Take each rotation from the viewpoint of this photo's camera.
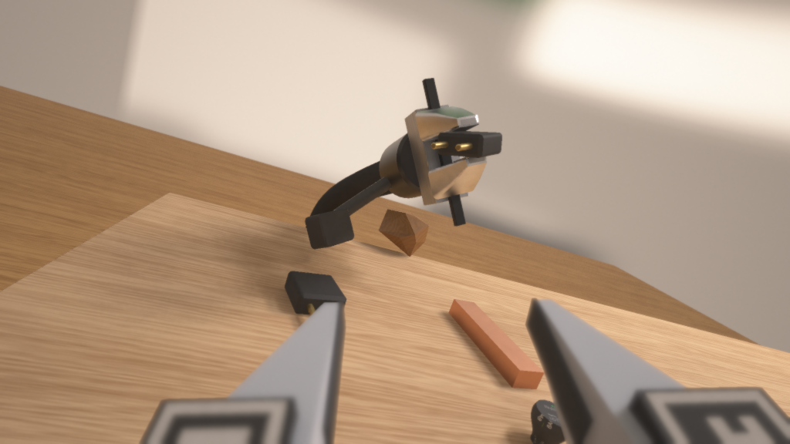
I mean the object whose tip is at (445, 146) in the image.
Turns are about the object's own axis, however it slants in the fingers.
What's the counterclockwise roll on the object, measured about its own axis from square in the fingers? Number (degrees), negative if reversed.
-19

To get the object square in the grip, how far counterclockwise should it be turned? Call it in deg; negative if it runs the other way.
+19
